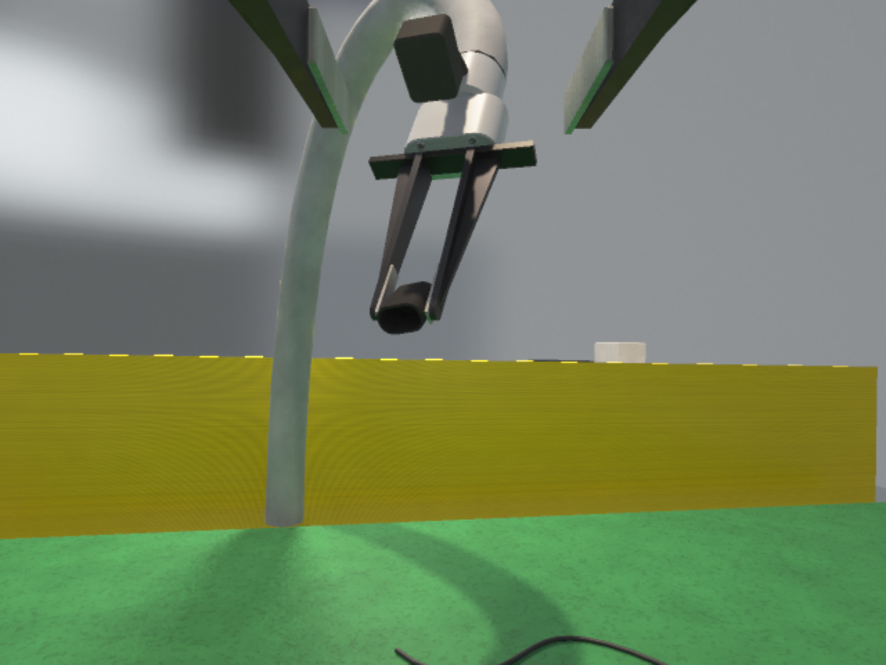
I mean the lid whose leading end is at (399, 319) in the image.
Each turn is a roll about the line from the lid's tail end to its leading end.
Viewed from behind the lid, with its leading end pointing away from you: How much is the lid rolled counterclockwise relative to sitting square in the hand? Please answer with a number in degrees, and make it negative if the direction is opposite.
-10
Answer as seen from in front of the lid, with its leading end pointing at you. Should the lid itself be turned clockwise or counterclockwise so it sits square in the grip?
Clockwise
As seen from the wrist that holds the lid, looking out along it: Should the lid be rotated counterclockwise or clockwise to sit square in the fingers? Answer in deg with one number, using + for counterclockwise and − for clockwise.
10
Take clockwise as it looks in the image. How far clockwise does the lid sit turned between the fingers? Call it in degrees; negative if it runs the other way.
-10
